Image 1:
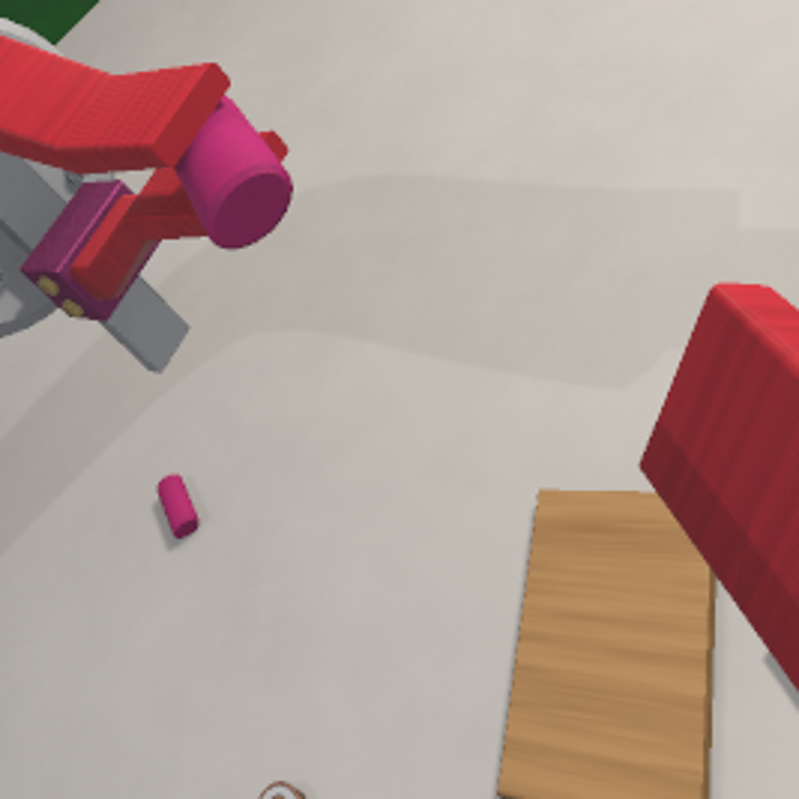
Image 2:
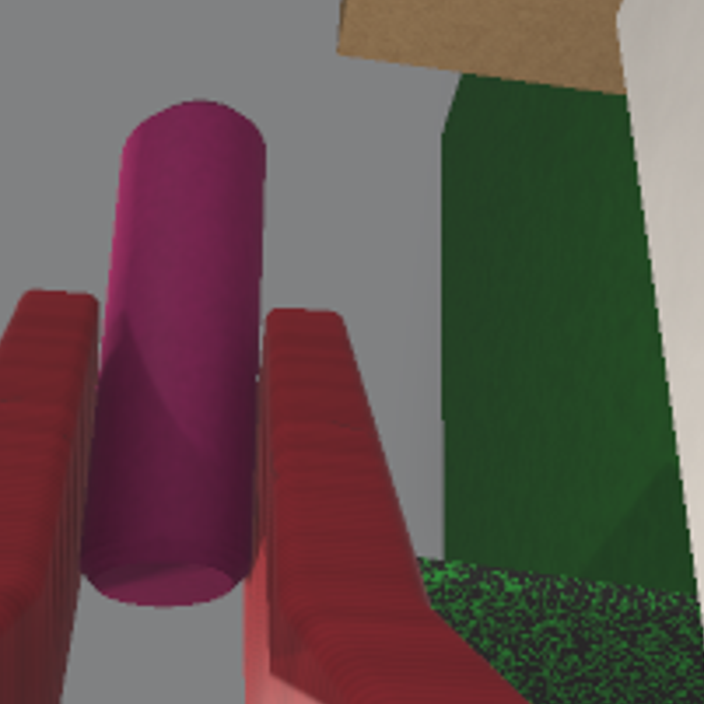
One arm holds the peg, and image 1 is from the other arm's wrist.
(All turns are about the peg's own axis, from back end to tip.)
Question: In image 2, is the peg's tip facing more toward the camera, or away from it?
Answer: away
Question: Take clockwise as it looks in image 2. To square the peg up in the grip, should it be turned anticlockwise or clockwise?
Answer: anticlockwise
